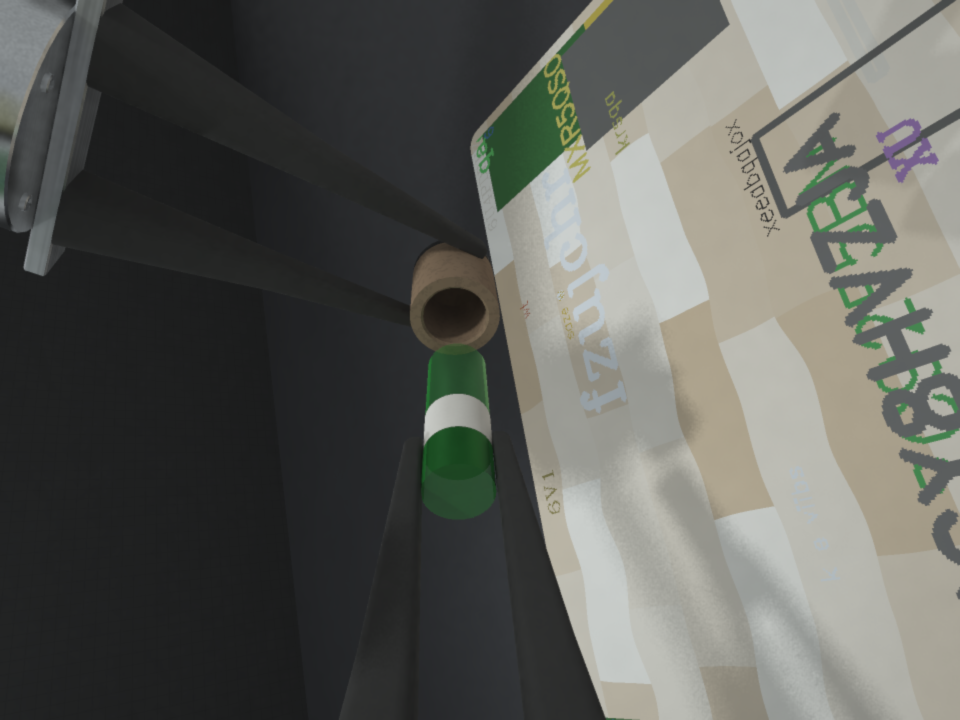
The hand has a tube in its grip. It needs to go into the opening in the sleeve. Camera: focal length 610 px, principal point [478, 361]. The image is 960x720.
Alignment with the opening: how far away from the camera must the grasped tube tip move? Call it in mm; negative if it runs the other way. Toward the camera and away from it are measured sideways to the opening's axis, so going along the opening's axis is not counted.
-16
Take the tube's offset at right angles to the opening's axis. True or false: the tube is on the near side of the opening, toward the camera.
False
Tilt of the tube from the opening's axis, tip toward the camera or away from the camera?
Away
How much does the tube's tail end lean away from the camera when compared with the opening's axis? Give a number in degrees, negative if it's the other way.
-2
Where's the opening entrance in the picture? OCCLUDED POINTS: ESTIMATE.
[455, 317]
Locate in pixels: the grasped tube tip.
[457, 366]
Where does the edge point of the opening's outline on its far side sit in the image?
[456, 344]
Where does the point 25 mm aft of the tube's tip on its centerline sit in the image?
[457, 409]
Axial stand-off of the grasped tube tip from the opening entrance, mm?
6 mm
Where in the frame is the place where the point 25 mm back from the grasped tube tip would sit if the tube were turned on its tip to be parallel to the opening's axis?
[459, 412]
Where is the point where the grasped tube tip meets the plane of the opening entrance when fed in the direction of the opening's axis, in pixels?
[456, 356]
